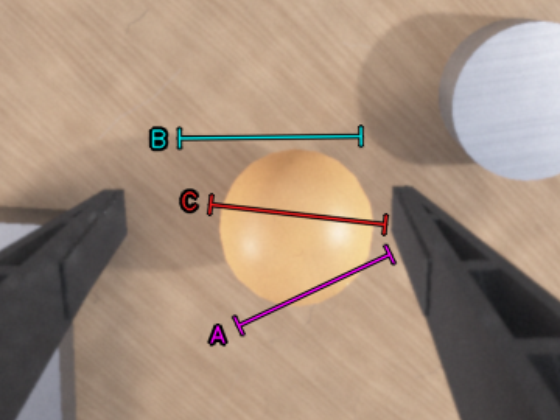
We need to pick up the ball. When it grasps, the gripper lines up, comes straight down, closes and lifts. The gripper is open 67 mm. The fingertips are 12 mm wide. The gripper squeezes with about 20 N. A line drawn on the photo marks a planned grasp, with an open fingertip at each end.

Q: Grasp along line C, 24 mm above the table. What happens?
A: It's held firmly, and lifts cleanly.
